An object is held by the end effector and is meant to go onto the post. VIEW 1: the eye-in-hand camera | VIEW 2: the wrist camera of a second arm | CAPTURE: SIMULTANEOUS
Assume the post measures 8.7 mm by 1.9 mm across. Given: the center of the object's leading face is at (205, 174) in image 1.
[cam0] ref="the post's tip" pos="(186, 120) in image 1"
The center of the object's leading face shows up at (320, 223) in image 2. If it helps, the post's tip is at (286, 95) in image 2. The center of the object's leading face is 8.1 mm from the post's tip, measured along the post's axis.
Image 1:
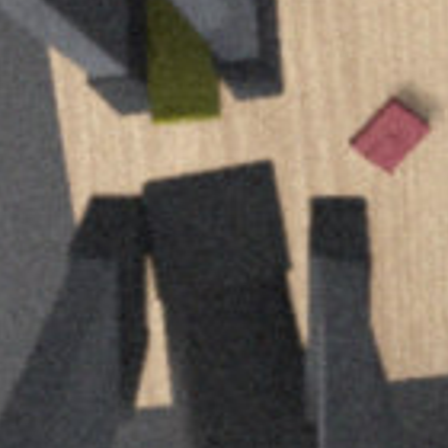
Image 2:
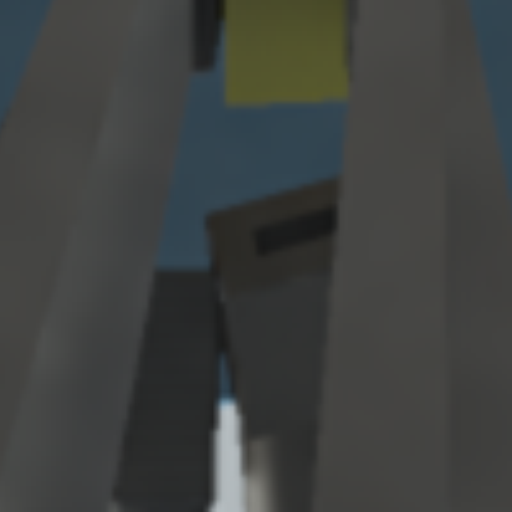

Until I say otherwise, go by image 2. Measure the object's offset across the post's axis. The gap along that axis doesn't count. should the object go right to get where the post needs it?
no
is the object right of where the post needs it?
yes
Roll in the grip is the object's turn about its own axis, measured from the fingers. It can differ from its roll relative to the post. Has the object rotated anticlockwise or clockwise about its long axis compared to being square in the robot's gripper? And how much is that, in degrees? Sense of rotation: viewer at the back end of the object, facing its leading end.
clockwise, 9°
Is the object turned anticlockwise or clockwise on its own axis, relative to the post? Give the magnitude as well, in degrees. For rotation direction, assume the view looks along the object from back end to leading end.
clockwise, 11°
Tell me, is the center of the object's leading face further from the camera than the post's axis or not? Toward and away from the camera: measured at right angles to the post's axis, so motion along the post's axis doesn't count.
no
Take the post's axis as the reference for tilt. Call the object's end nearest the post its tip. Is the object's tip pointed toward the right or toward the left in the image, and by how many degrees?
Toward the left, 6°
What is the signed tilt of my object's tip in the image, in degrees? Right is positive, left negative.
-6°
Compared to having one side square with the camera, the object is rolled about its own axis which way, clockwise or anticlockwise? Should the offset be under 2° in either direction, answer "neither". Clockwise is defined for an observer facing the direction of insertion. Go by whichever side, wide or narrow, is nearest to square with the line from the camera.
clockwise
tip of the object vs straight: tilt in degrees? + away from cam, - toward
-9°
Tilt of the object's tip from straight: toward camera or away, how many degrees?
Toward, 9°
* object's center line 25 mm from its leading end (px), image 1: (242, 394)
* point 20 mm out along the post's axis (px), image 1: (192, 284)
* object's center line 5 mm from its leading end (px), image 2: (326, 278)
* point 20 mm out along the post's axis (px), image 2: (283, 345)
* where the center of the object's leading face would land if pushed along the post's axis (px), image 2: (321, 119)
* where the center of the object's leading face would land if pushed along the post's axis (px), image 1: (202, 110)
